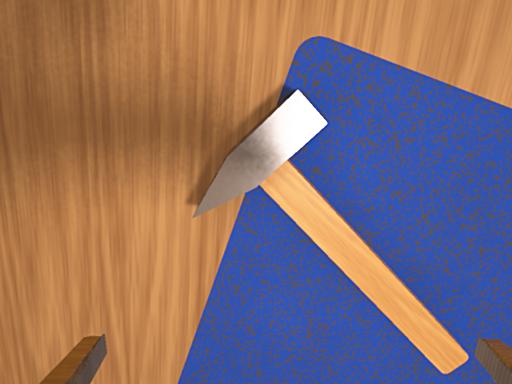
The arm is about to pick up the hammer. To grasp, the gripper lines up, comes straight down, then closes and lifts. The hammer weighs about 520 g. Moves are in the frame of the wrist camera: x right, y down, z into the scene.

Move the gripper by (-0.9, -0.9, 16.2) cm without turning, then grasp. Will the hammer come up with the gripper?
No.

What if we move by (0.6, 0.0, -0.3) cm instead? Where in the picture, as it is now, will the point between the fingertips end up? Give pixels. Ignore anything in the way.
(316, 350)

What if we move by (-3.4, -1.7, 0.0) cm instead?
(155, 277)
